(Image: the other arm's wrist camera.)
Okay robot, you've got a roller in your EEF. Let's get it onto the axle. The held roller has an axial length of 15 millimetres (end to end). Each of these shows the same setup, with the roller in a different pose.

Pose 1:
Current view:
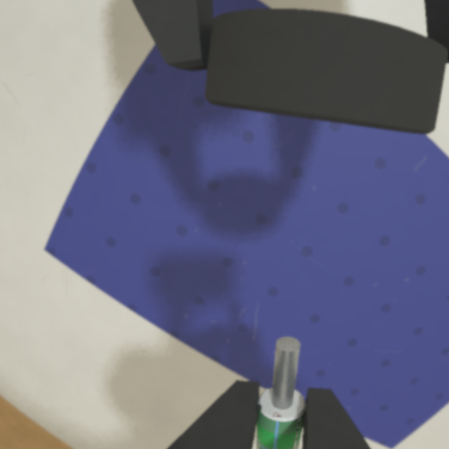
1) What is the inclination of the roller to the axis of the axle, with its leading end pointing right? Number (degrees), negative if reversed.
-2
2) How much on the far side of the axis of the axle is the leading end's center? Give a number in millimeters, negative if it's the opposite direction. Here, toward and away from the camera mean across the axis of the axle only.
1.2
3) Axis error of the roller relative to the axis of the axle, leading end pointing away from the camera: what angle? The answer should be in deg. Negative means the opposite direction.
0
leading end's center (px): (320, 112)
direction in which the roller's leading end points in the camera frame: [-0.11, 0.90, 0.42]

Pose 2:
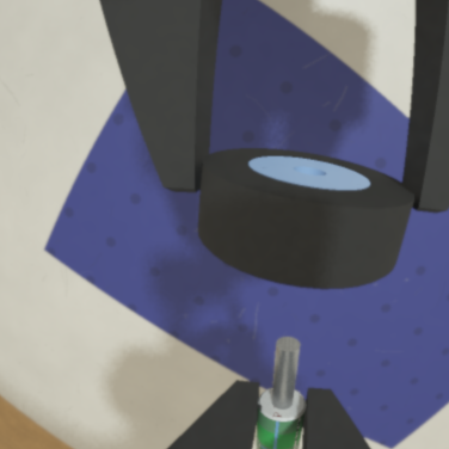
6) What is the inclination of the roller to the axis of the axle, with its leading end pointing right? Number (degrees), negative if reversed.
-4
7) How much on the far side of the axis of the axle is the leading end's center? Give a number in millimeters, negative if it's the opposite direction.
3.8
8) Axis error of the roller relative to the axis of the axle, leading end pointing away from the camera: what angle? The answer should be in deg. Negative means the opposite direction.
0
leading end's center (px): (298, 238)
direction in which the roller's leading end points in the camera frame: [-0.14, 0.89, 0.43]

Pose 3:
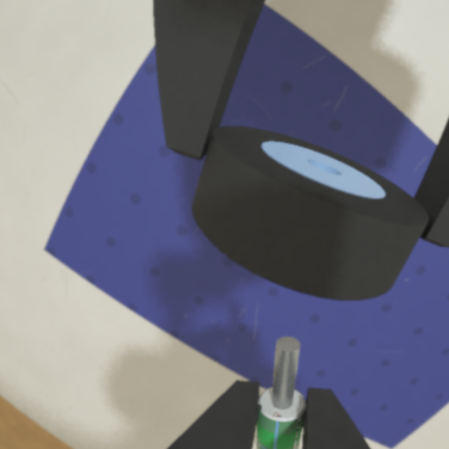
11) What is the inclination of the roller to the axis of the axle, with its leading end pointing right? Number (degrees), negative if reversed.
-16
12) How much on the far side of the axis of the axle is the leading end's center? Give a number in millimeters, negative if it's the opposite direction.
-1.2
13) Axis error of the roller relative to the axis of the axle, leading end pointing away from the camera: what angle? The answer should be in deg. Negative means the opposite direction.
1
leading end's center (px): (296, 235)
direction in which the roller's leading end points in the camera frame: [-0.34, 0.83, 0.44]

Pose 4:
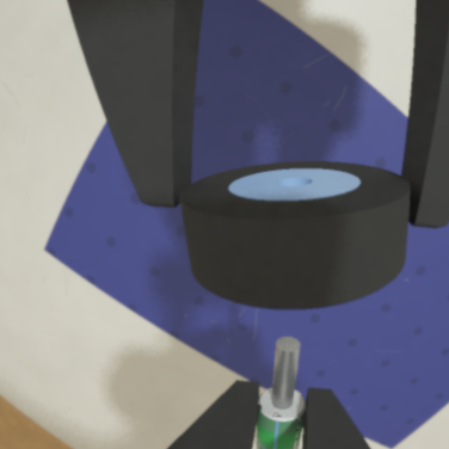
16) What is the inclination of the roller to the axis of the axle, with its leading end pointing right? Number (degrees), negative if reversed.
8
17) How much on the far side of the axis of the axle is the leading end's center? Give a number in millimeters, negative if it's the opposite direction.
-2.0
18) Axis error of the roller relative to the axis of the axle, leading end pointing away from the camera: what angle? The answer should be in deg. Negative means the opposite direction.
0
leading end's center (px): (297, 254)
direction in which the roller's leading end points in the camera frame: [0.06, 0.91, 0.41]

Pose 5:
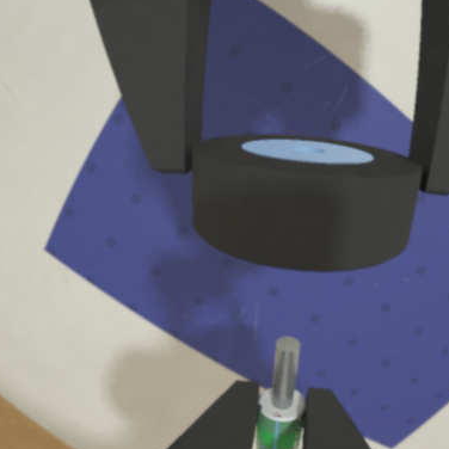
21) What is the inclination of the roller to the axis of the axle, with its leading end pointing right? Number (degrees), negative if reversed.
0
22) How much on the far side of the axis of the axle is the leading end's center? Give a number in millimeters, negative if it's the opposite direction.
-0.3
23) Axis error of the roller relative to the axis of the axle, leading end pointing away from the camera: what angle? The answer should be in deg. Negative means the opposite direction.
0
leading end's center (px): (301, 224)
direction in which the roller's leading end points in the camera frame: [-0.07, 0.91, 0.42]
